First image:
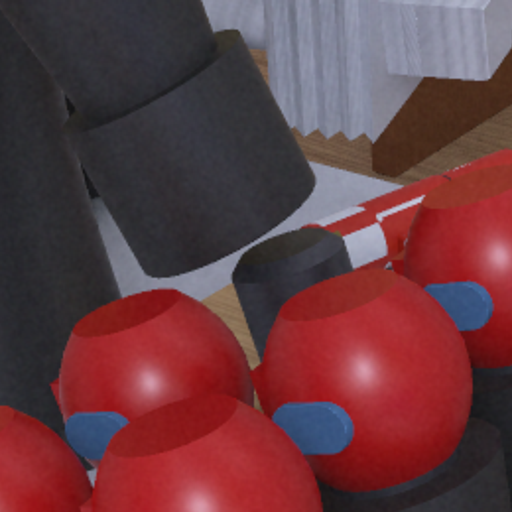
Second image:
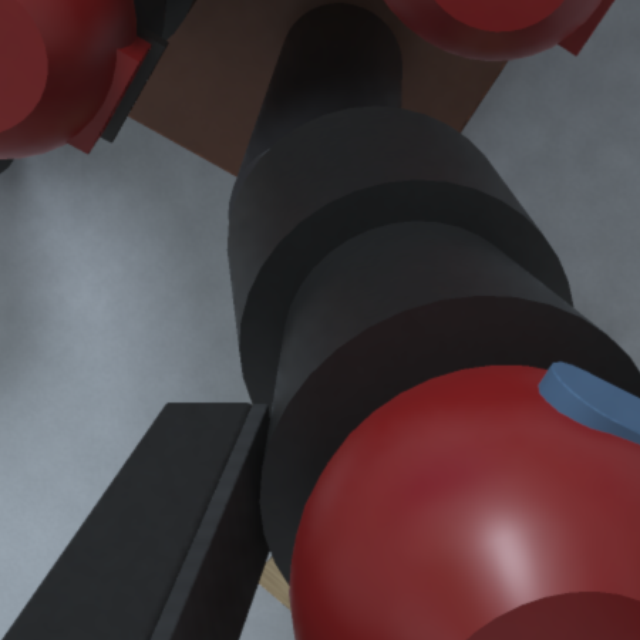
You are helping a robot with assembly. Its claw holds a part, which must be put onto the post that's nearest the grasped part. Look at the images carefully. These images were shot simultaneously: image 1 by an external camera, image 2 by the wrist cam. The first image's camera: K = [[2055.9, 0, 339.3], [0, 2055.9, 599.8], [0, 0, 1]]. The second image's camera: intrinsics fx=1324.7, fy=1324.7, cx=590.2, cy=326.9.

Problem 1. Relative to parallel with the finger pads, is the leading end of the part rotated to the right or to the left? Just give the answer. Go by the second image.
left
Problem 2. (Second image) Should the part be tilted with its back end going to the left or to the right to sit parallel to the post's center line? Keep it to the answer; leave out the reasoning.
left
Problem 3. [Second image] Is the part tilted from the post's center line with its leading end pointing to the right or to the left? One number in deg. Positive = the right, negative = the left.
-9
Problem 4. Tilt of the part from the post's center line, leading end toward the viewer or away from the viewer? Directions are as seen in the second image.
away
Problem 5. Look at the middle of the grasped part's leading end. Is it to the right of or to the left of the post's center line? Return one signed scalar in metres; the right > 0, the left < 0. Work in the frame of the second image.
0.0062
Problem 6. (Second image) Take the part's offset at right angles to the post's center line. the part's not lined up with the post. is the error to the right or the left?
to the right
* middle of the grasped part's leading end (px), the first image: [230, 225]
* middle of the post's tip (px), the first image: [283, 245]
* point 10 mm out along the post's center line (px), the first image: [261, 180]
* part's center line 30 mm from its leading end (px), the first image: [126, 36]
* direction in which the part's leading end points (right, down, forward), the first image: [0.45, 0.78, 0.42]
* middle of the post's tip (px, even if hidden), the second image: [312, 226]
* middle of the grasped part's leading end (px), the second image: [374, 244]
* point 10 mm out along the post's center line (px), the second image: [305, 266]
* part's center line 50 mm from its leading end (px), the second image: [479, 507]
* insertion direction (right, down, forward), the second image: [-0.12, -0.44, 0.89]
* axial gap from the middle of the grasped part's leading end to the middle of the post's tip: 0.0051 m
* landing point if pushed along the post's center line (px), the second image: [375, 225]
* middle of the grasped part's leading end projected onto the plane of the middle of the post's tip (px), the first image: [241, 258]
